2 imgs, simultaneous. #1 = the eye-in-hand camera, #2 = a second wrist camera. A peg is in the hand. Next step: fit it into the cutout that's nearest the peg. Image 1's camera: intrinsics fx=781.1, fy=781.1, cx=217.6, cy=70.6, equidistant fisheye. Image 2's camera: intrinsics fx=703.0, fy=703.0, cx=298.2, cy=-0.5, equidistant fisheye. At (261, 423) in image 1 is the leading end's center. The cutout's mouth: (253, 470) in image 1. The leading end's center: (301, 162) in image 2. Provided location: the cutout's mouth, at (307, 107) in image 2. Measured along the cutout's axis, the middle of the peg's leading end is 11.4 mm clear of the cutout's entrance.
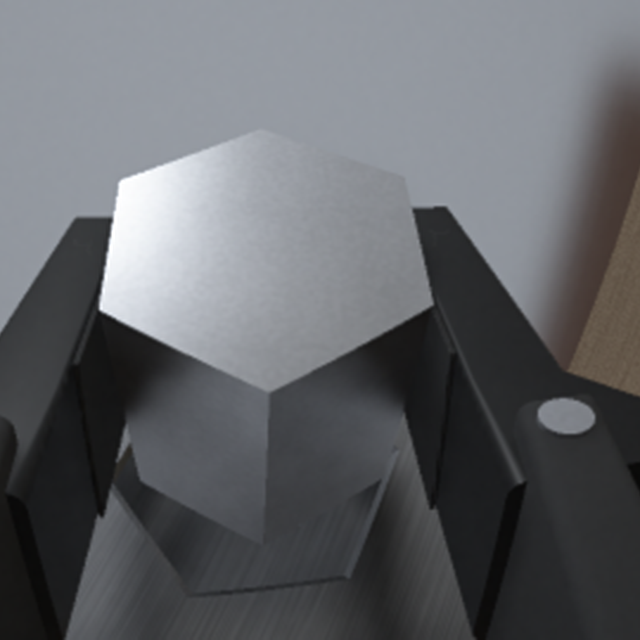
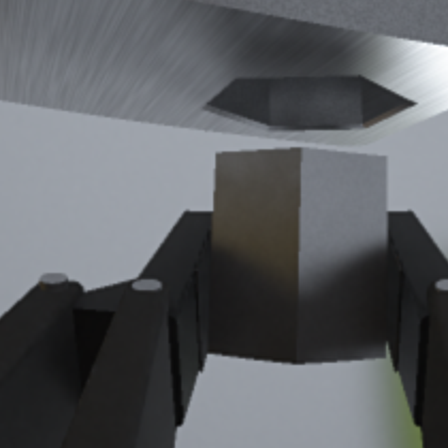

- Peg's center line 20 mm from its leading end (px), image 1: (263, 347)
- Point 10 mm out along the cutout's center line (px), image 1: (253, 444)
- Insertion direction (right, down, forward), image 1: [0.05, 0.79, 0.61]
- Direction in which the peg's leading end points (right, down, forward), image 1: [0.03, 0.83, 0.56]
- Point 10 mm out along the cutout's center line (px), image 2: (307, 152)
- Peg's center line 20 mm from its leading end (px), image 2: (299, 256)
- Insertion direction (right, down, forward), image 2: [0.01, -0.91, 0.42]
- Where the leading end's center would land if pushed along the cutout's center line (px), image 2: (301, 110)
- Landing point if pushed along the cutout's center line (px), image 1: (261, 454)
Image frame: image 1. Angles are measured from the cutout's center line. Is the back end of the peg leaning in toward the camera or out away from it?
away
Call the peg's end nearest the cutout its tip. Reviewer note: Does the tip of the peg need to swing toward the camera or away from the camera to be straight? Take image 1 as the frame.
The tip needs to swing 3° away from the camera.
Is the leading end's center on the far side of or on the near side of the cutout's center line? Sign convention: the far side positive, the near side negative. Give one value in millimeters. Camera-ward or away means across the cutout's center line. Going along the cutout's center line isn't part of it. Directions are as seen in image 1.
2.8
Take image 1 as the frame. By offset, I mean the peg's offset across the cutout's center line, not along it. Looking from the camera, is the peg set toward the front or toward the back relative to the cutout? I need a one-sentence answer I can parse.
It is set toward the back.
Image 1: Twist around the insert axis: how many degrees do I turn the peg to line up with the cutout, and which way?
24°, clockwise
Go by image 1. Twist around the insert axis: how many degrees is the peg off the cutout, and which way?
24°, counterclockwise
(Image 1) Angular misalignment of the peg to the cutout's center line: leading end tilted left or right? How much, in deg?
1° left
